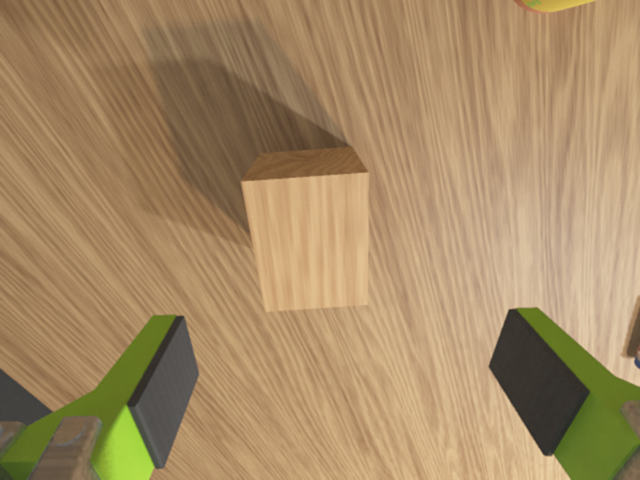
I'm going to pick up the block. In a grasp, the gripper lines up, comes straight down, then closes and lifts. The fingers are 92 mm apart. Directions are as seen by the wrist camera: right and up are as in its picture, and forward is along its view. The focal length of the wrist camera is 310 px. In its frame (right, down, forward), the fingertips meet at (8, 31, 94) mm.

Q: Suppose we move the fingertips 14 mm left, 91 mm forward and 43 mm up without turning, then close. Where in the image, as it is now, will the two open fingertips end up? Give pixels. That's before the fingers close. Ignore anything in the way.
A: (231, 220) and (386, 218)

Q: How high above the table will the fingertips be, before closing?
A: 18 mm

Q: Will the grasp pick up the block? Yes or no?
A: Yes

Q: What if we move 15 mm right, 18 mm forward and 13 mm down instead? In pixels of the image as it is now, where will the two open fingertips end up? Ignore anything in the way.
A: (256, 364) and (510, 358)

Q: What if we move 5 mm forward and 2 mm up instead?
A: (199, 332) and (487, 326)
